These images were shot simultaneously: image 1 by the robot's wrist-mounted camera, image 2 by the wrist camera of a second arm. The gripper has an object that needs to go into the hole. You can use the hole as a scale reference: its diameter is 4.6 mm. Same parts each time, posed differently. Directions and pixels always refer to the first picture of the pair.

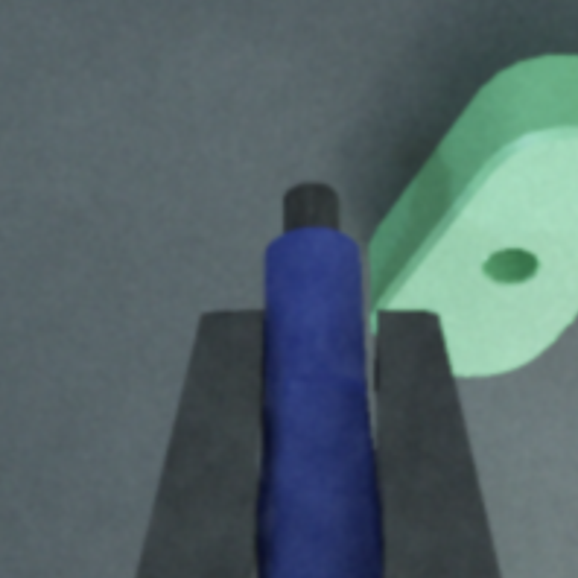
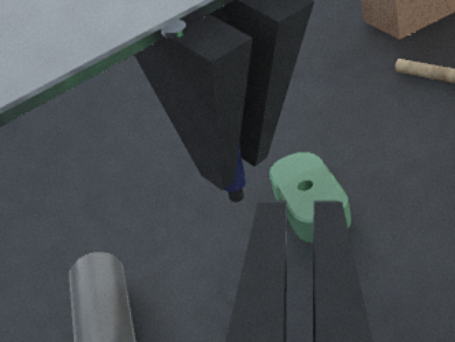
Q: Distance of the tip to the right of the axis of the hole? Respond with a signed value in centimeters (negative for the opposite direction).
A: -1.54
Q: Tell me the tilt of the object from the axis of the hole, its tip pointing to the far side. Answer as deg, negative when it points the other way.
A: -4
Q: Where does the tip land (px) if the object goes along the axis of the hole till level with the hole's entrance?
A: [311, 177]
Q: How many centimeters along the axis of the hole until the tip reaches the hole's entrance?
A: 0.22 cm

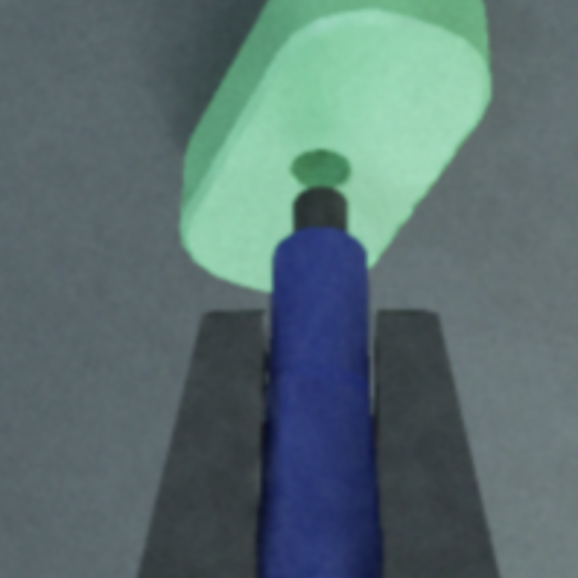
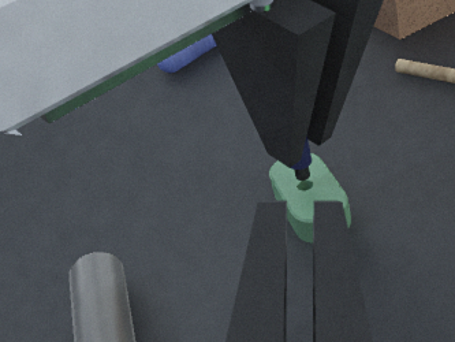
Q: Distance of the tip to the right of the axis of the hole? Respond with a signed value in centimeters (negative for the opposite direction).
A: 0.00
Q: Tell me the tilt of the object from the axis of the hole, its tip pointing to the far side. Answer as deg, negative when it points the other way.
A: 0
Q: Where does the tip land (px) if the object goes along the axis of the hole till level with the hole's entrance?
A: [320, 171]
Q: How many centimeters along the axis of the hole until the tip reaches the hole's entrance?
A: 0.33 cm

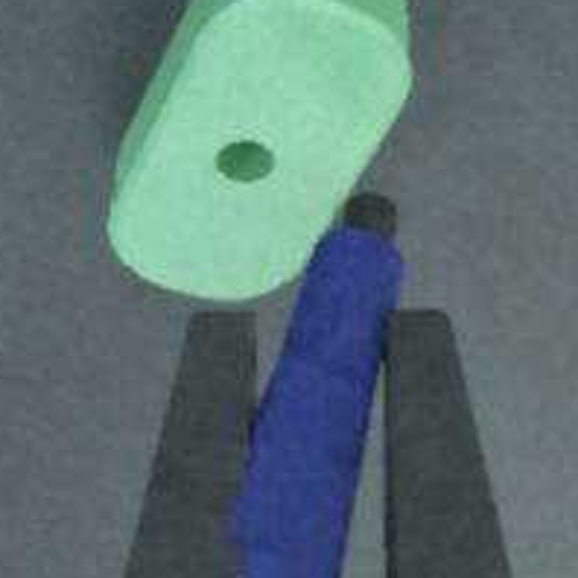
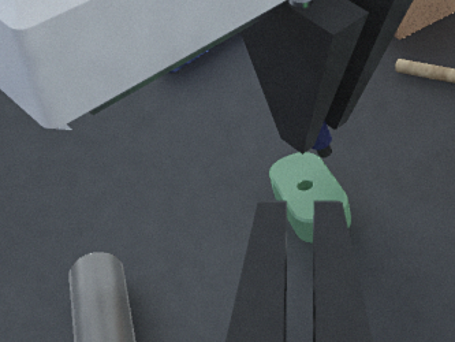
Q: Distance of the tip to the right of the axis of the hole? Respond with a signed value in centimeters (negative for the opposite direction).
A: 0.98
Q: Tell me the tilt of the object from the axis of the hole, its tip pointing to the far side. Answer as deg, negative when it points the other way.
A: -2
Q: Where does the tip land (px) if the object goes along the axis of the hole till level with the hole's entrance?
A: [371, 163]
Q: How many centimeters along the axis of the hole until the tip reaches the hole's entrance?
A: 0.54 cm

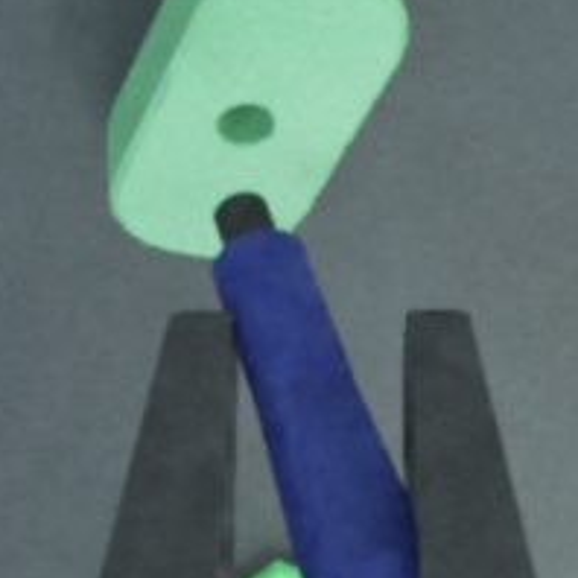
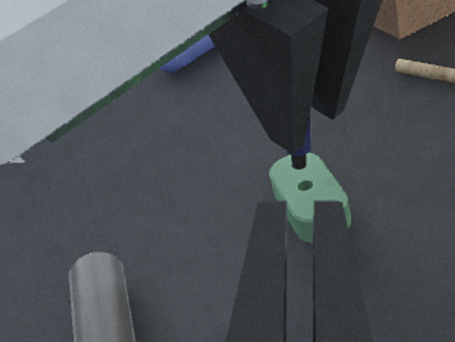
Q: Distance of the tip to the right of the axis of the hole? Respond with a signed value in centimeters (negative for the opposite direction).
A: -0.11
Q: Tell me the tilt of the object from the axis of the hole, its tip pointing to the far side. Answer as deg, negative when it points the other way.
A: 0
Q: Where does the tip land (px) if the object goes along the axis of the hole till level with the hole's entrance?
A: [232, 133]
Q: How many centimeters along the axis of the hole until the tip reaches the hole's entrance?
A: 0.82 cm

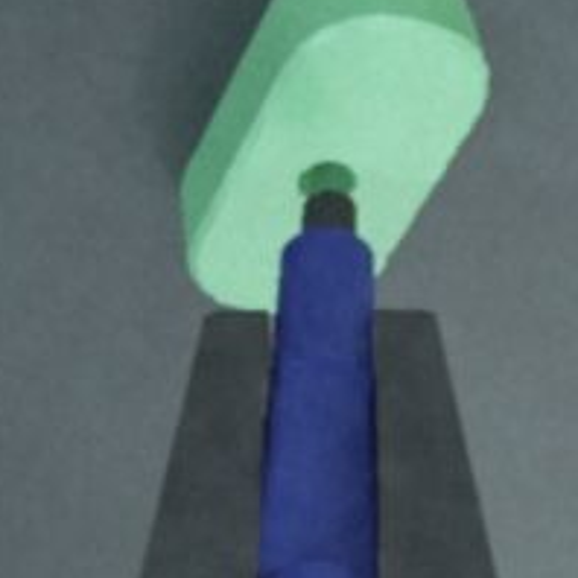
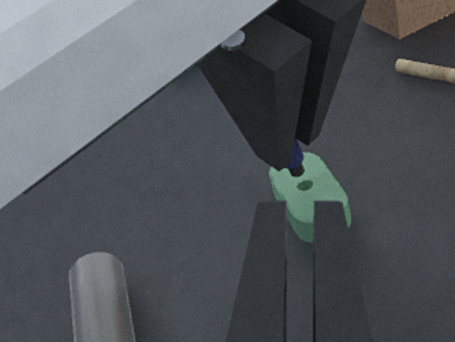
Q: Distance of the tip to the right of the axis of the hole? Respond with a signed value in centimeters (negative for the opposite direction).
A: -0.01
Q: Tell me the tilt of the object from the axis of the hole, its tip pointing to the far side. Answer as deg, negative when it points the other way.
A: 1
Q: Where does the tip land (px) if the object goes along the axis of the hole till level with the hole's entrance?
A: [322, 169]
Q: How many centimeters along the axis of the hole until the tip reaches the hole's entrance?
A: 0.43 cm
